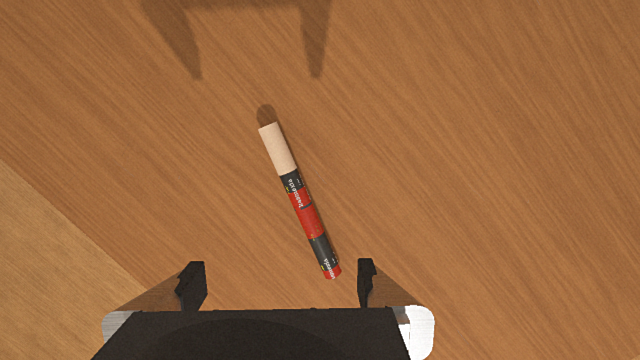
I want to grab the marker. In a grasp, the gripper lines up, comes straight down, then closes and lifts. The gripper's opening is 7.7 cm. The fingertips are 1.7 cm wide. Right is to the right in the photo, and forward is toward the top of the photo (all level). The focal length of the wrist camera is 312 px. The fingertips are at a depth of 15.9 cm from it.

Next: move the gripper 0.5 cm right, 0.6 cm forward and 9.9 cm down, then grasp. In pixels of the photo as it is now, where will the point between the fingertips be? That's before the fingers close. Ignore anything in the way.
(302, 205)

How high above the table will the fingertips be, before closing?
1.5 cm

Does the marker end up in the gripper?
No.

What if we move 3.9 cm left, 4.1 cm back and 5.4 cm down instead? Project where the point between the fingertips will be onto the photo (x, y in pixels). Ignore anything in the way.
(236, 289)

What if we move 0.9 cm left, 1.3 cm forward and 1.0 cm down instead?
(266, 244)

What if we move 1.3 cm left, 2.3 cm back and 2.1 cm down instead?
(265, 292)

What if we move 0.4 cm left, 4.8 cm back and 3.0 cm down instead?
(283, 319)

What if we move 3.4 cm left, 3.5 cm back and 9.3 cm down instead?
(254, 255)

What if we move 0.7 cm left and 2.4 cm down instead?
(274, 254)

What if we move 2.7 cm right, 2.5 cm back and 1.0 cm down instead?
(333, 306)
